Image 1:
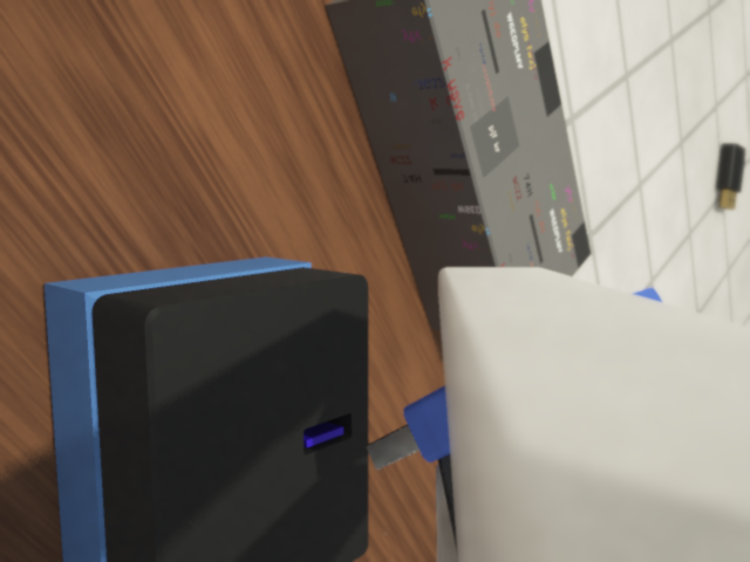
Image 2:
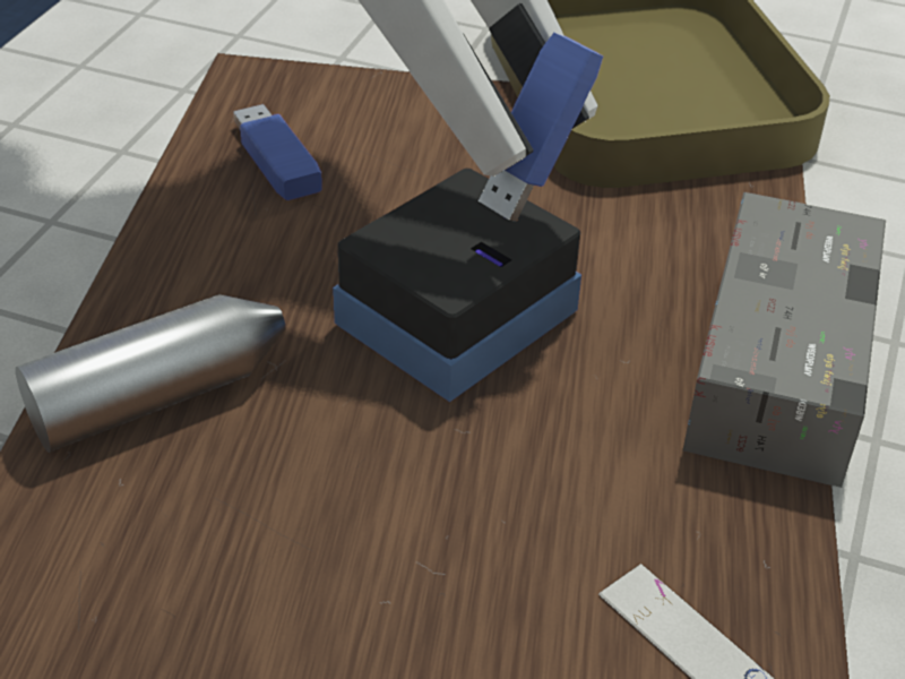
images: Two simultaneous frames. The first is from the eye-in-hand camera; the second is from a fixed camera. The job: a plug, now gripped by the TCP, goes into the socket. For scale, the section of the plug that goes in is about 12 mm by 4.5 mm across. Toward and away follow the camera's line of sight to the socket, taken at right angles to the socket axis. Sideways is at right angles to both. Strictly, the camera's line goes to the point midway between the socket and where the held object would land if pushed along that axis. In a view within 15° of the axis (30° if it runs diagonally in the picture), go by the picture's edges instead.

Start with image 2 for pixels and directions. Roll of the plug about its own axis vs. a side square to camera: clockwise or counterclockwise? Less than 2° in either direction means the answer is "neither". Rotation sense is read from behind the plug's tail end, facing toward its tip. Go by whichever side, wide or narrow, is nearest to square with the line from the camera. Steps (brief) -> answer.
Across its tip, its midline runs from (481, 202) to (512, 221)
Square to the camera, that would run from (478, 202) to (516, 220)
So it's rolled about 31° clockwise
Final answer: clockwise
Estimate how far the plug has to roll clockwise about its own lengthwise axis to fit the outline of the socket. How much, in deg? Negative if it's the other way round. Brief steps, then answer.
Across its tip, its midline runs from (481, 202) to (512, 221)
Matched to the socket, that would run from (481, 202) to (512, 221)
So it's rolled about 0°
Final answer: 0
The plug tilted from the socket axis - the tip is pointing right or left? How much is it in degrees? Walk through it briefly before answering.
Tip at (497, 211)
50 mm back along its center line: (575, 50)
If it were straight, that would be at (506, 56)
The difference has a component of 70.4 px right
At about 3.72 px/mm, that's 70.4 / 3.72 = 18.9 mm
Its tail end leans asin(18.9 / 50) = 22° that way, so its tip points left
Final answer: left, 22°
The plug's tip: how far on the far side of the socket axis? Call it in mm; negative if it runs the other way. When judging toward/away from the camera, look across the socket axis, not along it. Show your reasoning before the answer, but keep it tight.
Image 2: tip at (497, 211), socket at (491, 254)
Image 1: tip at (392, 448), socket at (328, 433)
Let g be the gap along the axis, d the offset away from image 2's camera, and s the offset to the right in image 2
s ≈ 1.0 mm
In image 2 it looks 12.3 mm out along the axis: 0.79 g + 0.61 d = 12.3
In image 1 it looks 11.4 mm out along the axis: 0.74 g - 0.62 d + 0.25 s = 11.4
Solving: g = 15.3 mm, d = 0.3 mm
Final answer: 0.3
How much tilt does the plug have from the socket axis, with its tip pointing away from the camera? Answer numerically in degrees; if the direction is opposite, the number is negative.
-26
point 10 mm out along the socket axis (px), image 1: (367, 446)
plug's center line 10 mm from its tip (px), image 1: (431, 429)
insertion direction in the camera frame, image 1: [-0.74, -0.10, 0.66]
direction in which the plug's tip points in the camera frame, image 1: [-0.64, 0.46, 0.61]
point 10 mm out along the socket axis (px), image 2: (492, 227)
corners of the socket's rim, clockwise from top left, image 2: (469, 248), (481, 241), (512, 260), (501, 267)
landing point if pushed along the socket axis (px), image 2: (494, 253)
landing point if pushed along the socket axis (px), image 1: (330, 428)
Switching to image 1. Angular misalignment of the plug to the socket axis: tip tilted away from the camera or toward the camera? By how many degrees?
away, 15°
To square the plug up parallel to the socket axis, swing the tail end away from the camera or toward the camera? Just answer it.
away
